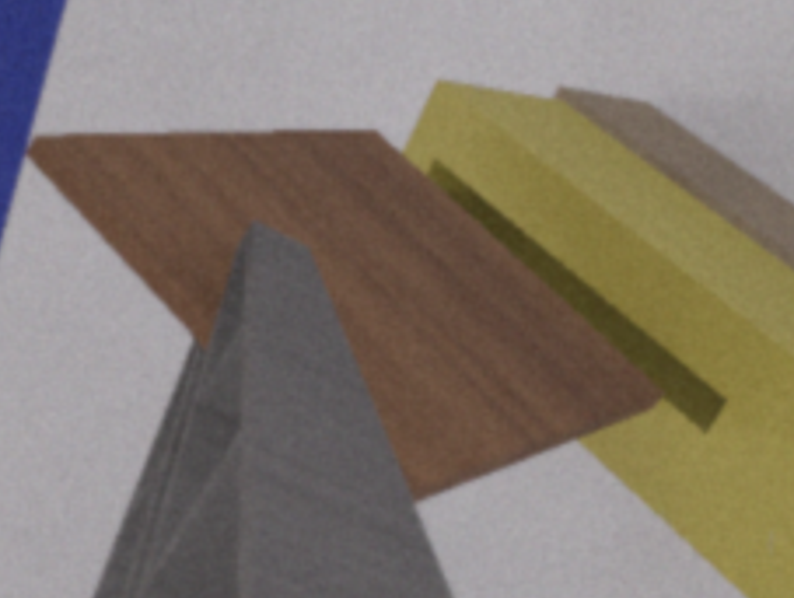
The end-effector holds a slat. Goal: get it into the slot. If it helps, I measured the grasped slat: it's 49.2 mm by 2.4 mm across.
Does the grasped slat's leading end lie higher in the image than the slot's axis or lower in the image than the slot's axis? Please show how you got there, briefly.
Leading end at (507, 261), slot at (559, 284)
Gap along the axis ≈ 4.6 mm
Pushed straight in, it lands at (531, 262)
Its miss has a component of 22.0 px toward the top of the picture
Scale that way ≈ 8.35 px/mm
Offset = 22.0 / 8.35 = 2.6 mm
So: higher
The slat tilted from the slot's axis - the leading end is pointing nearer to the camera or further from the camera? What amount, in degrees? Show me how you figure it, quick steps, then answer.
If it were straight, the slat would be seen about 39° from end-on
It's seen about 31° from end-on
Its back end leans 39 - 31 = 8° nearer to the camera, so its leading end points further from the camera
So: further, 8°
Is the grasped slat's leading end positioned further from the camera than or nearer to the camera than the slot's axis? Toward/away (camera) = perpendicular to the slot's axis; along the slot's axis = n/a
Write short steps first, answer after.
Leading end at (507, 261), slot at (559, 284)
Gap along the axis ≈ 4.6 mm
Pushed straight in, it lands at (531, 262)
Its miss has a component of 28.9 px further from the camera
Scale that way ≈ 6.65 px/mm
Offset = 28.9 / 6.65 = 4.3 mm
So: further
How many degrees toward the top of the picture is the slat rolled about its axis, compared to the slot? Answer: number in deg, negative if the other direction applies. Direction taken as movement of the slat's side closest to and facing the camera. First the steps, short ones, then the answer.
Across its leading end, its midline runs from (371, 136) to (659, 401)
Matched to the slot, that would run from (361, 154) to (672, 381)
So it's rolled about 6° toward the bottom of the picture
So: -6
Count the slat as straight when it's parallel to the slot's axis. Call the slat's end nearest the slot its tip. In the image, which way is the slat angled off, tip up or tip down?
Tip up
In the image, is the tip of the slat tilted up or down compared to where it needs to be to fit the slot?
up
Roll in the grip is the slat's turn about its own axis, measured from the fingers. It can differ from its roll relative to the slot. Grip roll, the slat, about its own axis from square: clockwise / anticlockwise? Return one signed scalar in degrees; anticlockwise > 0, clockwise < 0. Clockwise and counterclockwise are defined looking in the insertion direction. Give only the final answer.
0
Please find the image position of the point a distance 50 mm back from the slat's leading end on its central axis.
(226, 308)
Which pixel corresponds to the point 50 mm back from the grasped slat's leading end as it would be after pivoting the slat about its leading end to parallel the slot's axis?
(169, 249)
